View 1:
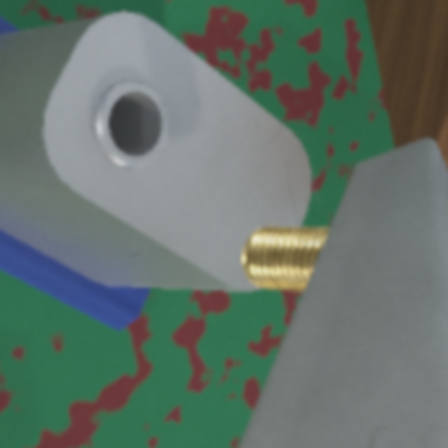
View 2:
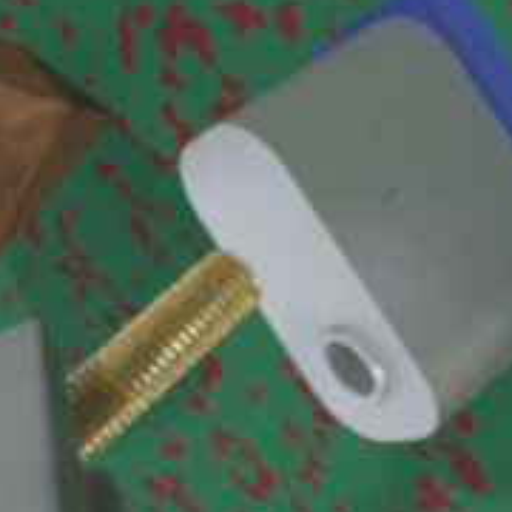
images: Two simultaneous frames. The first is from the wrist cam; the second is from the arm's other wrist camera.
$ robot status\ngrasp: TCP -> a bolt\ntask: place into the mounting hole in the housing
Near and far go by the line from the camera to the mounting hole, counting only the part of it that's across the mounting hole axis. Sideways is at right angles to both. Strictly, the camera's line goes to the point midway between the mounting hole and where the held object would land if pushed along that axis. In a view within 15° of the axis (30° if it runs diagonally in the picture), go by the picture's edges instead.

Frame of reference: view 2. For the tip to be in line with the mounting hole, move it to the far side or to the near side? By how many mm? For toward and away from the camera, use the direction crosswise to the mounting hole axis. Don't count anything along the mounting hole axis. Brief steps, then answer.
View 2: tip at (236, 275), mounting hole at (349, 368)
View 1: tip at (264, 256), mounting hole at (136, 123)
Let g be the gap along the axis, d the offset away from view 2's camera, and s the offset downward in view 2
s ≈ -16.8 mm
In view 2 it looks 3.0 mm out along the axis: 0.88 g + 0.48 d + 0.03 s = 3.0
In view 1 it looks 18.7 mm across the axis (down is positive): -0.91 d - 0.4 s = 18.7
Solving: g = 11.2 mm, d = -13.2 mm
=> Far side, 13.2 mm

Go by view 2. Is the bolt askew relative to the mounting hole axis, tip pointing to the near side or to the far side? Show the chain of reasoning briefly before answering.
If it were straight, the bolt would be seen about 63° from end-on
It's seen about 59° from end-on
Its back end leans 63 - 59 = 4° to the near side, so its tip points to the far side
=> Far side

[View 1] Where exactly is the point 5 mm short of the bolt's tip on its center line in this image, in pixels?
(289, 258)

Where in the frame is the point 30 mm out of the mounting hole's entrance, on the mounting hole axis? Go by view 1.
(306, 108)

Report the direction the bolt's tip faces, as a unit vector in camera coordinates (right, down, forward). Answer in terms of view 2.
[0.70, -0.55, 0.46]

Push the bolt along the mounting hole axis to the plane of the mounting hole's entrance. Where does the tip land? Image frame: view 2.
(303, 227)

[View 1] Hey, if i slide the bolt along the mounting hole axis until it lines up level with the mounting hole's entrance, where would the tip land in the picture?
(206, 255)

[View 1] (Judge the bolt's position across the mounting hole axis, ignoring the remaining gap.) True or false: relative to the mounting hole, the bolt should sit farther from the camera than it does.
False

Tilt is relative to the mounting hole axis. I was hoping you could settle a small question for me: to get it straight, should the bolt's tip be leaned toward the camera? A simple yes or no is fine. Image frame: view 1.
Yes
